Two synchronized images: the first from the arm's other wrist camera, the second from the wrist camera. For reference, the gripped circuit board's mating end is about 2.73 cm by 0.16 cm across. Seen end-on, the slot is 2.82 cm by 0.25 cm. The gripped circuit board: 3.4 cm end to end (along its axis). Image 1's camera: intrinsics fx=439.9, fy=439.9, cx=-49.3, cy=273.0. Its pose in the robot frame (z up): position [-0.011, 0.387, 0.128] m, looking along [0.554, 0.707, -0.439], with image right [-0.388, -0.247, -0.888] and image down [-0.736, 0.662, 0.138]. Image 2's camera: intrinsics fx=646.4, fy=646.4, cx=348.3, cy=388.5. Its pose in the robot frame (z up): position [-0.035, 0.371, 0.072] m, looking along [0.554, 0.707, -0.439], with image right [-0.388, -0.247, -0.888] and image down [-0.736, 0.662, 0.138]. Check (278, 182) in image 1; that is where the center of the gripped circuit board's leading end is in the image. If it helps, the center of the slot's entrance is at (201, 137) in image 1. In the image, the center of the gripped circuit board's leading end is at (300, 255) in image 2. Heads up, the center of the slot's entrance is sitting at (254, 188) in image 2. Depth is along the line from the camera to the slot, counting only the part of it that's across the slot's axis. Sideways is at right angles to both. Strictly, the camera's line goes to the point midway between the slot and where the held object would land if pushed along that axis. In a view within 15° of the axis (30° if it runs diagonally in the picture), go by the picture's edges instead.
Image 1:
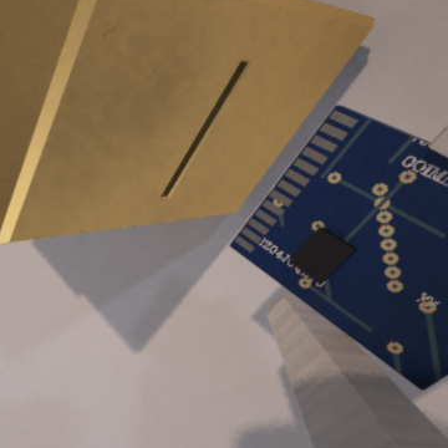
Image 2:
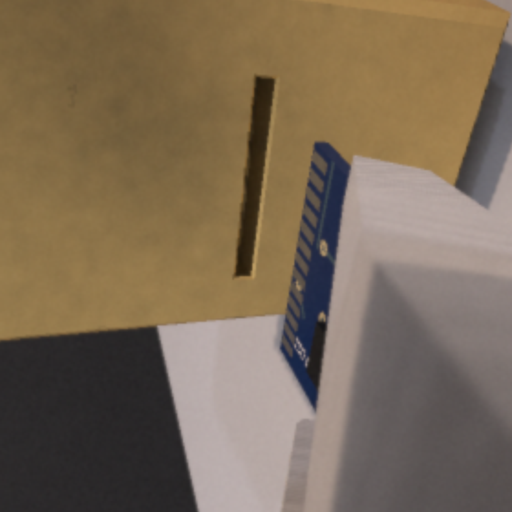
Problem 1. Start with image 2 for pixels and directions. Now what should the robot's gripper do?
It's lined up and straight, so slide it straight in.

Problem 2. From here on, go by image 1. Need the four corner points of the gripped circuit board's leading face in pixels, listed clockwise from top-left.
(335, 104), (341, 104), (233, 244), (228, 245)

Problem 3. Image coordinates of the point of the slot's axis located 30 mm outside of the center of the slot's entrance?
(350, 226)

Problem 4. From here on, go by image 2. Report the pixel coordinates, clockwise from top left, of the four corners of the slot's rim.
(256, 78), (276, 79), (252, 277), (235, 278)

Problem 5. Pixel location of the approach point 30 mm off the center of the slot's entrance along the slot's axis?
(345, 319)

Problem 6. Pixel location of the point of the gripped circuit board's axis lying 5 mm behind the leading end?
(317, 279)

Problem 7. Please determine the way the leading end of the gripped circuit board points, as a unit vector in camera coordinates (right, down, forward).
[-0.41, -0.65, 0.64]

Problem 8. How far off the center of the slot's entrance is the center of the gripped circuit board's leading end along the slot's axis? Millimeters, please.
17.4 mm

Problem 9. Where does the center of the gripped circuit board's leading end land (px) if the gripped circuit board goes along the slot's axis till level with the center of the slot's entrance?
(253, 188)

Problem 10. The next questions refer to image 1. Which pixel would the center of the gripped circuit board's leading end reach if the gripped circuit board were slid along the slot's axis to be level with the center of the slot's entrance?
(201, 136)
